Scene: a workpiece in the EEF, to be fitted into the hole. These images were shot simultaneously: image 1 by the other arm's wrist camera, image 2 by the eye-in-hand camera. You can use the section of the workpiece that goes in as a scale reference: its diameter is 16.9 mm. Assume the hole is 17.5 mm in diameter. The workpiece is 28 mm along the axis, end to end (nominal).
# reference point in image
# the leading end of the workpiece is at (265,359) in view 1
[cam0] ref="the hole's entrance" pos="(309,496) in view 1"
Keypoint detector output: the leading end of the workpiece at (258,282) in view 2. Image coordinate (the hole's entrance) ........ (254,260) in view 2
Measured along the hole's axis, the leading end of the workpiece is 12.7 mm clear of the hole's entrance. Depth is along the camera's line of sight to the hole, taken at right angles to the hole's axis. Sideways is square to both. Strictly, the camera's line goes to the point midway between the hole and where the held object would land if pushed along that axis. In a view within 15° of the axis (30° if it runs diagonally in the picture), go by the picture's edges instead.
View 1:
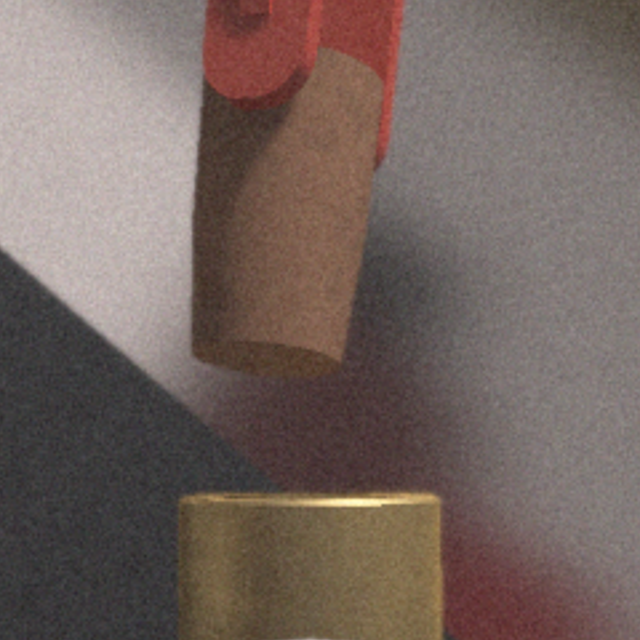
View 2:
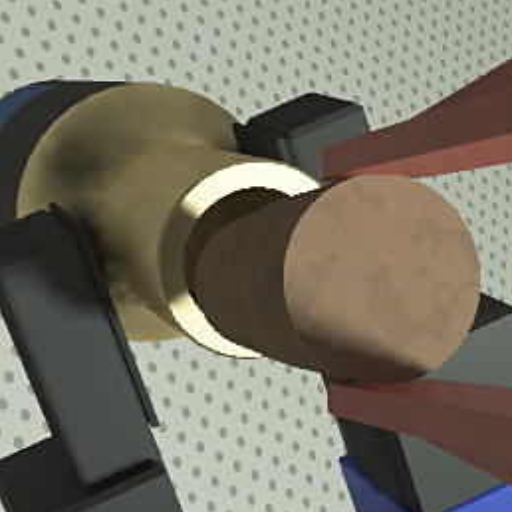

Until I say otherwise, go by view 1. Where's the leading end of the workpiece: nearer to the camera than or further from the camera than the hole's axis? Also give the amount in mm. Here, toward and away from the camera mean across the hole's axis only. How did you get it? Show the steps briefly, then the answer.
View 1: tip at (265,359), hole at (309,496)
View 2: tip at (258,282), hole at (254,260)
Let g be the gap along the axis, d the offset away from view 1's camera, and s the offset to the right in view 1
s ≈ -4.0 mm
In view 1 it looks 12.7 mm out along the axis: 1.0 g + 0.03 d = 12.7
In view 2 it looks 1.2 mm out along the axis: 0.38 g - 0.68 d + 0.63 s = 1.2
Solving: g = 12.7 mm, d = 1.6 mm
Final answer: 1.6 mm further
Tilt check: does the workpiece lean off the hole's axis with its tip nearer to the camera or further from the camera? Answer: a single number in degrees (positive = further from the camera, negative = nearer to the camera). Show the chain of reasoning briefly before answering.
If it were straight, the workpiece would be seen about 94° from end-on
It's seen about 103° from end-on
Its tail end leans 103 - 94 = 9° further from the camera, so its tip points nearer to the camera
Final answer: -9
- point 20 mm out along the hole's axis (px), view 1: (308,280)
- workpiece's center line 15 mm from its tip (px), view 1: (280,209)
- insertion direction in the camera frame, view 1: [0.00, 1.00, -0.09]
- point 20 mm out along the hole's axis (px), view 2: (323,290)
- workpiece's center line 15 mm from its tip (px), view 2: (317,280)
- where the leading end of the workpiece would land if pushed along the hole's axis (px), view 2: (219,264)
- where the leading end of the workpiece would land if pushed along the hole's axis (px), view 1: (265,495)
